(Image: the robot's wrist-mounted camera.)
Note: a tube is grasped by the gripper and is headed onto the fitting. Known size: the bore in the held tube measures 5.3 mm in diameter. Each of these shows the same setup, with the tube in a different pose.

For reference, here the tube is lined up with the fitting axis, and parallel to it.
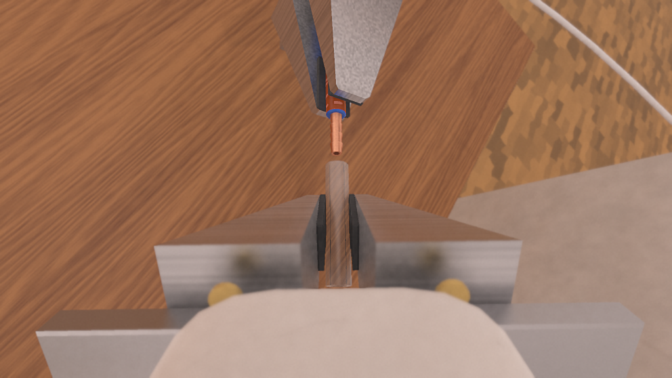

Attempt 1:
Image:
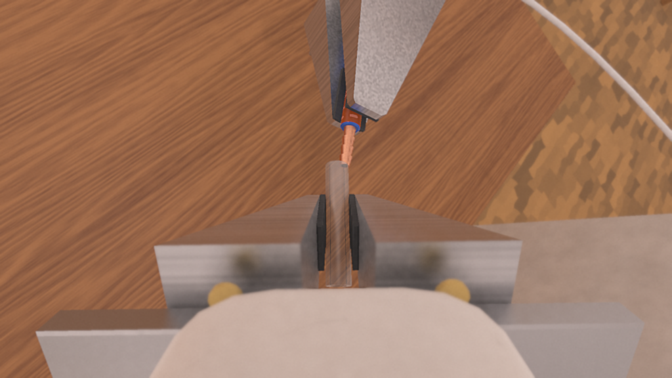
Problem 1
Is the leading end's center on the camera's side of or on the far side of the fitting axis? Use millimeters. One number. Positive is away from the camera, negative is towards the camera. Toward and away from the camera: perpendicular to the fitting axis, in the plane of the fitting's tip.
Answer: -1.4
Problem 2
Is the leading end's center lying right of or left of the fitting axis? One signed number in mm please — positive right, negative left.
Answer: -2.9
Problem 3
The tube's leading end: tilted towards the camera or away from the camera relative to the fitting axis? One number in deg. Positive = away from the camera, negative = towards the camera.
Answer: -1

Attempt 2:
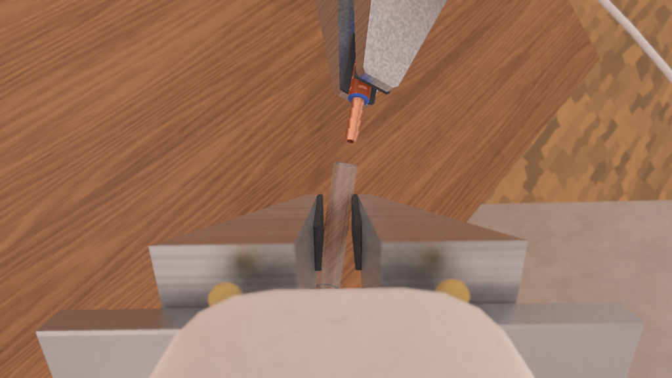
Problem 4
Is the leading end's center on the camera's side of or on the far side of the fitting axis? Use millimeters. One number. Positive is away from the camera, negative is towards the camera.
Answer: 3.5
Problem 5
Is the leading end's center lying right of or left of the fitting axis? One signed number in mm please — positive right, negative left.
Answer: -0.2
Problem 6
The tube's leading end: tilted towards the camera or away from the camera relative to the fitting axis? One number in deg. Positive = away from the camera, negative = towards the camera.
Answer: -15

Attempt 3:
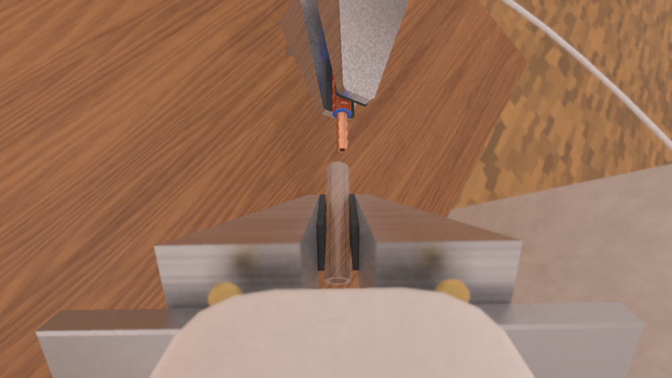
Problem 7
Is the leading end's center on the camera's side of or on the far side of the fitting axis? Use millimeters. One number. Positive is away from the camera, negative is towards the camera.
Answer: -2.4
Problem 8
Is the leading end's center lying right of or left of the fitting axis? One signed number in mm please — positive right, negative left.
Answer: -1.9
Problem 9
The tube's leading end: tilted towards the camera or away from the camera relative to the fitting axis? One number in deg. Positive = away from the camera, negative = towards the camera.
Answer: 8

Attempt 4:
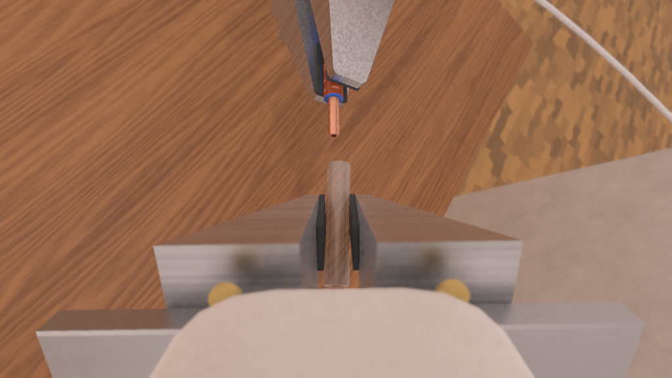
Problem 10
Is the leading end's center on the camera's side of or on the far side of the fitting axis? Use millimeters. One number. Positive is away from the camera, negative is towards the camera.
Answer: -1.1
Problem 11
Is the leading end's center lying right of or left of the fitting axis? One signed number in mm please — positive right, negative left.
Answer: 1.8
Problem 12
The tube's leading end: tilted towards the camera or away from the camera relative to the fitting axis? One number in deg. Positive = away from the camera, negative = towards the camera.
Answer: 0

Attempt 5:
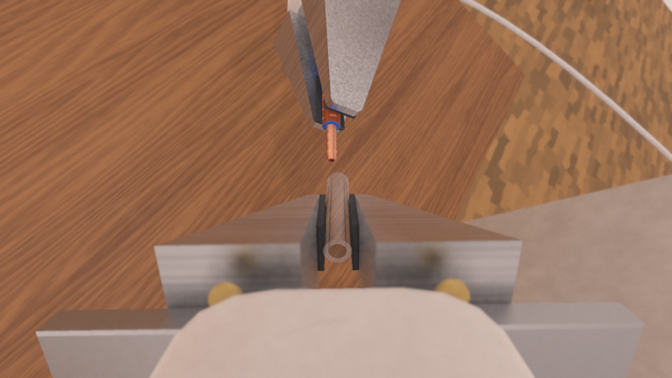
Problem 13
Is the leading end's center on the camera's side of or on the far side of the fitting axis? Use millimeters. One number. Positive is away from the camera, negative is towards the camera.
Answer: 1.9
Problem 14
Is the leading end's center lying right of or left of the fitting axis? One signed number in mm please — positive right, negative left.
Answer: 2.5
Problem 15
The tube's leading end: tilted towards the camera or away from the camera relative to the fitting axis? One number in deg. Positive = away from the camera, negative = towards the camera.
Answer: 35

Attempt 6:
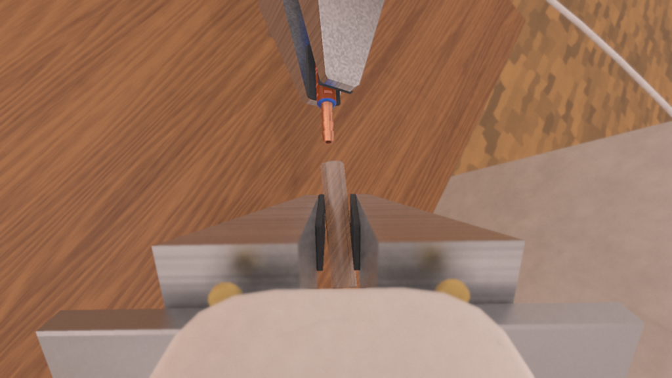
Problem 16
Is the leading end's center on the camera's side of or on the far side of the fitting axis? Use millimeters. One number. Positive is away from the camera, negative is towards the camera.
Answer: -4.1
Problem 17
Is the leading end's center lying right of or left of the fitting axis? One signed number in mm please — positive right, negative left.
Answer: 1.0
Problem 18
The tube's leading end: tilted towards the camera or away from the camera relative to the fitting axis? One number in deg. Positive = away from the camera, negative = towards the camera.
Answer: -4
